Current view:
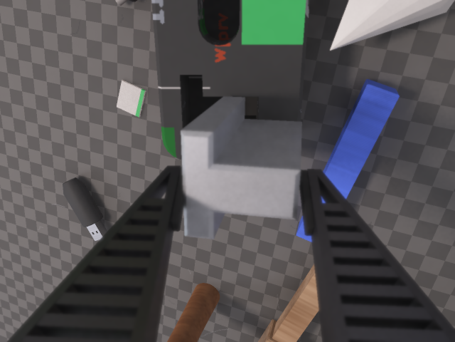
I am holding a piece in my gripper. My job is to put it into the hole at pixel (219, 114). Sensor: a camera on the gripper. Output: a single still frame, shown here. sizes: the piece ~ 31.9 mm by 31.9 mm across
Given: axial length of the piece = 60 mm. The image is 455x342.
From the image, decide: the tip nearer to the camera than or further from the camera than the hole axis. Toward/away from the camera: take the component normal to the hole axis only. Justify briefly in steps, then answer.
Tip at [261, 136], hole at [219, 114]
Gap along the axis ≈ 4.8 mm
Pushed straight in, it lands at [261, 132]
Its miss has a component of 17.8 px further from the camera
Scale that way ≈ 2.3 px/mm
Offset = 17.8 / 2.3 = 7.7 mm
Answer: further

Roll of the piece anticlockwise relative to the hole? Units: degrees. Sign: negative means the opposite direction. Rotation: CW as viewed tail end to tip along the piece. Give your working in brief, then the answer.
Across its tip, its midline runs from [226, 134] to [297, 138]
Matched to the hole, that would run from [226, 134] to [297, 137]
So it's rolled about 0°
Answer: 0

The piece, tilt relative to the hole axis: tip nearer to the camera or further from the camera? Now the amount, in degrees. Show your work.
If it were straight, the piece would be seen about 18° from end-on
It's seen about 16° from end-on
Its tail end leans 18 - 16 = 2° nearer to the camera, so its tip points further from the camera
Answer: further, 2 degrees

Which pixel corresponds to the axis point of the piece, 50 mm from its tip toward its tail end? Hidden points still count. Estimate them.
[243, 179]

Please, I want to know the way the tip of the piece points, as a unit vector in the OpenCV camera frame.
[0.19, -0.35, 0.92]
